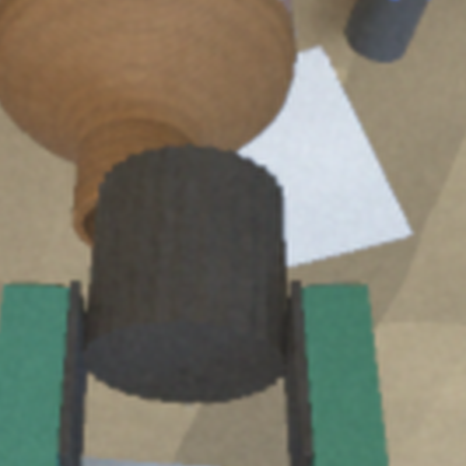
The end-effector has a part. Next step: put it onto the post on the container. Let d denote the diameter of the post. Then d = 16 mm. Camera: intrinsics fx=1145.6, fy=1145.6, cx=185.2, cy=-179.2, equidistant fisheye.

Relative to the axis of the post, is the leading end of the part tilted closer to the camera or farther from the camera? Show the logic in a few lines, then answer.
If it were straight, the part would be seen about 53° from end-on
It's seen about 57° from end-on
Its rear end leans 57 - 53 = 4° farther from the camera, so its leading end points closer to the camera
So: Closer
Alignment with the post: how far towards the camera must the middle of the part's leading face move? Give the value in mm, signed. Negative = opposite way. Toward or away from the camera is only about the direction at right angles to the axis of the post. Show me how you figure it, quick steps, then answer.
Leading end at [191, 198], post at [134, 227]
Gap along the axis ≈ 3.0 mm
Pushed straight on, it lands at [191, 178]
Its miss has a component of 49.7 px closer to the camera
Scale that way ≈ 4.75 px/mm
Offset = 49.7 / 4.75 = 10.5 mm
So: -10.5
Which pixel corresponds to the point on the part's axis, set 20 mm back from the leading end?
[185, 349]
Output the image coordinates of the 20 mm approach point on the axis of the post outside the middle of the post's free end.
[130, 364]
